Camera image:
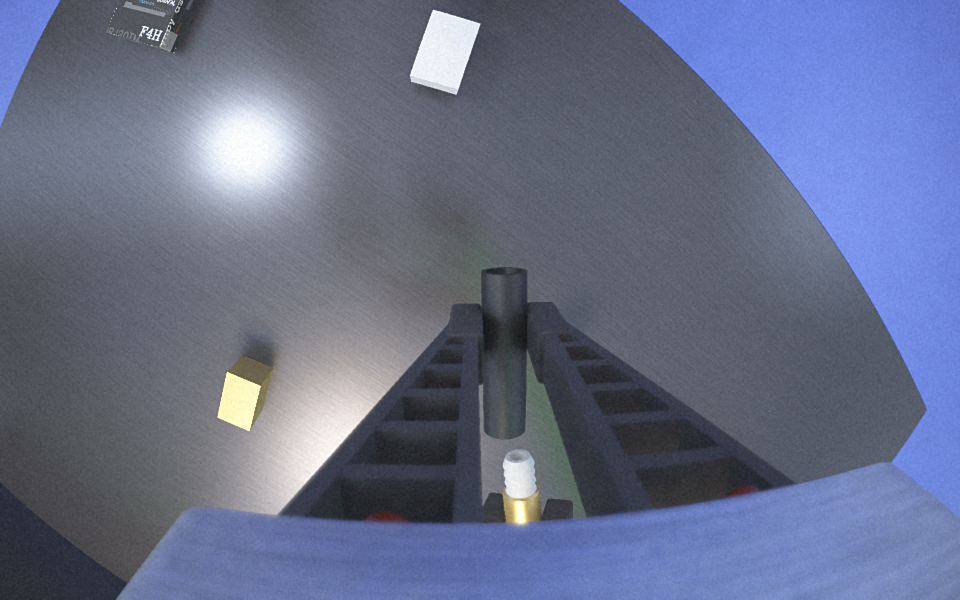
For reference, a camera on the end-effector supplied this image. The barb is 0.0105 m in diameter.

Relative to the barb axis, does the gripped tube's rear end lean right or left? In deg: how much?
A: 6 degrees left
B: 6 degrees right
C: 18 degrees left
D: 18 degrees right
B

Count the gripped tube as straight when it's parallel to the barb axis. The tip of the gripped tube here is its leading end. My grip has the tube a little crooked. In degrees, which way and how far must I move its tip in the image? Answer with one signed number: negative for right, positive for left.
-6°

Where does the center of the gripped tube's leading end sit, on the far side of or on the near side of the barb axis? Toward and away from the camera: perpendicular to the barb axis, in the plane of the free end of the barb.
Far side

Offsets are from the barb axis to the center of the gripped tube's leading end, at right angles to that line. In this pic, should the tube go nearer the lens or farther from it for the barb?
Nearer

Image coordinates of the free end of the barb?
(517, 455)

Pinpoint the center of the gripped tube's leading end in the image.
(504, 429)

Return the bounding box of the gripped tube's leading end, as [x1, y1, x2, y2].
[483, 419, 525, 440]

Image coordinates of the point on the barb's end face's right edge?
(530, 454)

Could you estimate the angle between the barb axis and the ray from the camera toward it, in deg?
57 degrees

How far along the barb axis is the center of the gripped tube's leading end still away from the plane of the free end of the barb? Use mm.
7.3 mm

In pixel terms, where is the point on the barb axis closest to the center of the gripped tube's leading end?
(515, 437)
